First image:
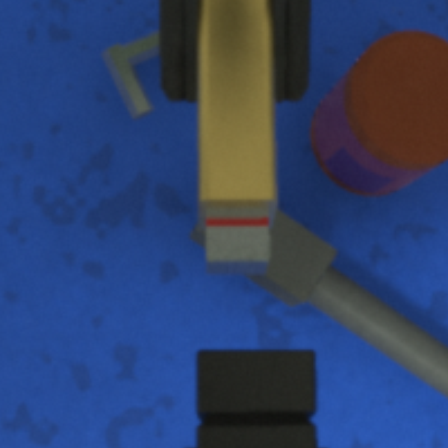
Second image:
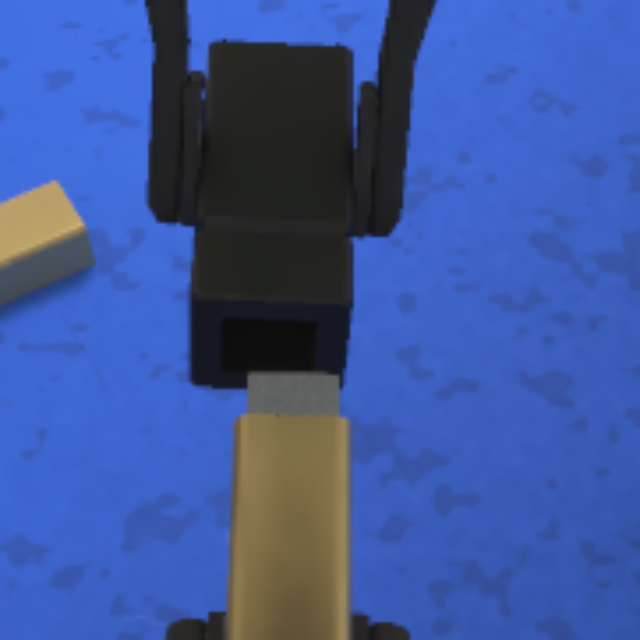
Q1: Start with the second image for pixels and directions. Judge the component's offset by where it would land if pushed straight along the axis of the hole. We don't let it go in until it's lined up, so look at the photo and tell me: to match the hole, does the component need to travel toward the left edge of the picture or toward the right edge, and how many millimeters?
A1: Toward the left edge, 2.4 mm
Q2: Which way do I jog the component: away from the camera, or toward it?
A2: away
